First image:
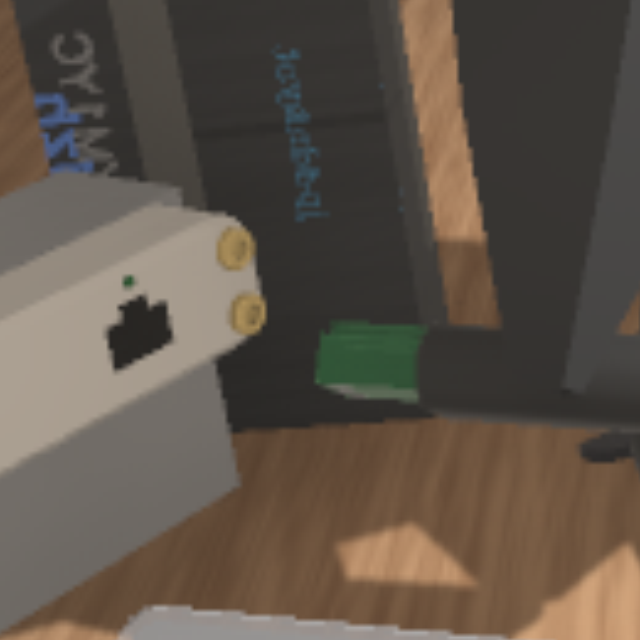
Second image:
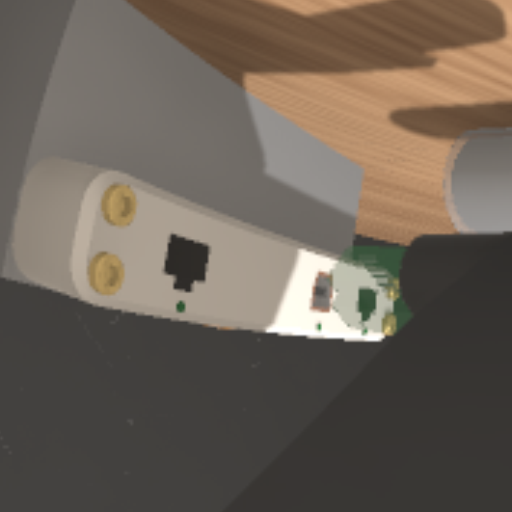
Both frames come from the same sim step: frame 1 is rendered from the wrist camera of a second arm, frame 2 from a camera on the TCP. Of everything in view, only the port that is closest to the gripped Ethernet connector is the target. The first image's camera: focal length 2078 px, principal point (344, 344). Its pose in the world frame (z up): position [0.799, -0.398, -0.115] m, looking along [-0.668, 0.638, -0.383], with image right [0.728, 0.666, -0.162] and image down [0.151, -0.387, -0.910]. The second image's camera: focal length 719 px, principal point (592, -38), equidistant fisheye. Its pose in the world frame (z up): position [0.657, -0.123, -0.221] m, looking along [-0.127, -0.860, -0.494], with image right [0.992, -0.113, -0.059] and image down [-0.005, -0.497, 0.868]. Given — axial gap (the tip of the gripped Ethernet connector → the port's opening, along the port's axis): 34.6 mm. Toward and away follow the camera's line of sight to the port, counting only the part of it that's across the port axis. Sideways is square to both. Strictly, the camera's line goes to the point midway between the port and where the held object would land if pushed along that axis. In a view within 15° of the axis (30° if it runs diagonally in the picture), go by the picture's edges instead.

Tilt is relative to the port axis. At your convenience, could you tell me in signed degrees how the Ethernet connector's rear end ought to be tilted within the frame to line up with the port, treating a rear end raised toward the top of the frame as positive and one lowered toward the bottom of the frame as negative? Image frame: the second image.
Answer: -3.3°

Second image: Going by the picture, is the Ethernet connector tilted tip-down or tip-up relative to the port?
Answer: tip-down

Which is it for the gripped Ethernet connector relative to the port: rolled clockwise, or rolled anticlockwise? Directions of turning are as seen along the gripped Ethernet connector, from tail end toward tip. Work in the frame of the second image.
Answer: clockwise

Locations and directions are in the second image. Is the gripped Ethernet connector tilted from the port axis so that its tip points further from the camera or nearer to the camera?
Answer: further

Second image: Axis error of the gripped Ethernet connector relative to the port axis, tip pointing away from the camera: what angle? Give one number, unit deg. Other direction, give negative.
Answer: 20.0

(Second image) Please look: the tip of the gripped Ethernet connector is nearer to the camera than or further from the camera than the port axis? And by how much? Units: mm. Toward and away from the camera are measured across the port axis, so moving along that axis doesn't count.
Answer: 4.1 mm nearer
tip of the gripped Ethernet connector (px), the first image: (333, 365)
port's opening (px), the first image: (140, 335)
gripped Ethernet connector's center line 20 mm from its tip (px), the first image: (474, 374)
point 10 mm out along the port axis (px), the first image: (187, 346)
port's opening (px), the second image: (187, 259)
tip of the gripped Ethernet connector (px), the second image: (357, 289)
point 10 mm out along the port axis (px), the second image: (234, 269)
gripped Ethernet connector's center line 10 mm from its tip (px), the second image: (408, 292)
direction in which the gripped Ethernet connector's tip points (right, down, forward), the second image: [-0.89, 0.22, 0.39]
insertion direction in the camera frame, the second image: [-0.99, 0.00, 0.13]
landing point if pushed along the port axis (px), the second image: (173, 252)
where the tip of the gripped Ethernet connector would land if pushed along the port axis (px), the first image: (161, 327)

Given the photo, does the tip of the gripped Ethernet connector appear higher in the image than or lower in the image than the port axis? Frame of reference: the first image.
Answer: higher

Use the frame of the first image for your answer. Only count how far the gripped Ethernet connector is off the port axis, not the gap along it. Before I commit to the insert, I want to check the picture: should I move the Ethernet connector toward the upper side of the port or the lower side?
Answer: Move it toward the lower side in the picture.

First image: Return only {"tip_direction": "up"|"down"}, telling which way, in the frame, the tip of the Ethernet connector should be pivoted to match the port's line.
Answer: {"tip_direction": "up"}
